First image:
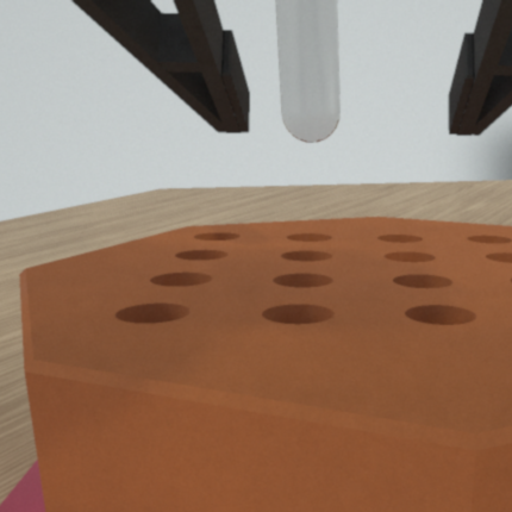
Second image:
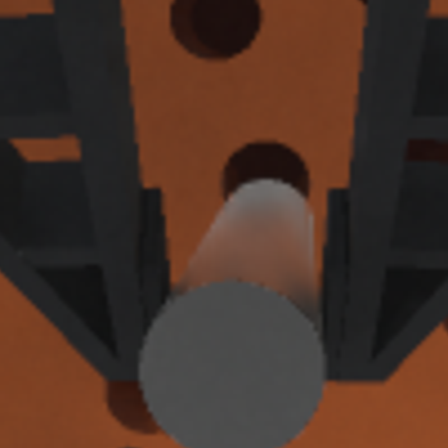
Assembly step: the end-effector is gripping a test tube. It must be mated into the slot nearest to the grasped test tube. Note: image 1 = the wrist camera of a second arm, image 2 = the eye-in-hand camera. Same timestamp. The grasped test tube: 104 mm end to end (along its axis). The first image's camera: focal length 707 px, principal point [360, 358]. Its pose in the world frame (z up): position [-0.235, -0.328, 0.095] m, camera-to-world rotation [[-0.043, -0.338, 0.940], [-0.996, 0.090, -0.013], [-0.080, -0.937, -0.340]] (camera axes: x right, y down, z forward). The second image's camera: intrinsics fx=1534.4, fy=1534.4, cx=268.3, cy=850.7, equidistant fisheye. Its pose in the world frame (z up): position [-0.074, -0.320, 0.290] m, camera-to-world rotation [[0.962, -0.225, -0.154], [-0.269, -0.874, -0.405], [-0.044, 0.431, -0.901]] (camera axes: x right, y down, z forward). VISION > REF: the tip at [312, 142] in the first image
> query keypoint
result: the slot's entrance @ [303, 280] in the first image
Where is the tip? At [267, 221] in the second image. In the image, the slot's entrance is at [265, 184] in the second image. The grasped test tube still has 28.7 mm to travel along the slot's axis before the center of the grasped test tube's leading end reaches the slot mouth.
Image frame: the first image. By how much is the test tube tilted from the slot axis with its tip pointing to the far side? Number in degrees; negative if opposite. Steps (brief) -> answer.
If it were straight, the test tube would be seen about 87° from end-on
It's seen about 88° from end-on
Its tail end leans 88 - 87 = 1° to the far side, so its tip points to the near side
Answer: -1
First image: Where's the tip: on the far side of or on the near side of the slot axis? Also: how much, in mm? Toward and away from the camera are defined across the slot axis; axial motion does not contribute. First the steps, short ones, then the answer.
Tip at [312, 142], slot at [303, 280]
Gap along the axis ≈ 28.7 mm
Pushed straight in, it lands at [312, 280]
Its miss has a component of 0.1 px to the far side
Scale that way ≈ 1.08 px/mm
Offset = 0.1 / 1.08 = 0.1 mm
Answer: far side, 0.1 mm
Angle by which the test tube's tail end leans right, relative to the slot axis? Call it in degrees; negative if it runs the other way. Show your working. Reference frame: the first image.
Tip at [312, 142]
20 mm back along its center line: [307, 35]
If it were straight, that would be at [311, 34]
The difference has a component of 3.8 px left
At about 5.16 px/mm, that's 3.8 / 5.16 = 0.7 mm
Its tail end leans asin(0.7 / 20) = 2° that way, so its tip points right
Answer: -2
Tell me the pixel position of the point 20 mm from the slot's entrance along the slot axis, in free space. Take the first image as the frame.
[302, 185]
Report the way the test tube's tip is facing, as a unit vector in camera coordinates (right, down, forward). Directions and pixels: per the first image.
[0.02, 0.94, 0.33]
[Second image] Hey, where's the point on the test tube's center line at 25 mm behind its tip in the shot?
[262, 242]
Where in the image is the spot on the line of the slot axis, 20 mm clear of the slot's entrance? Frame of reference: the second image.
[262, 199]
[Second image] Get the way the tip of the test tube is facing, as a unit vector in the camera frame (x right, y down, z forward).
[0.02, -0.48, 0.88]
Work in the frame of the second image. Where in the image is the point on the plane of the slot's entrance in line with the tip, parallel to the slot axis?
[270, 196]
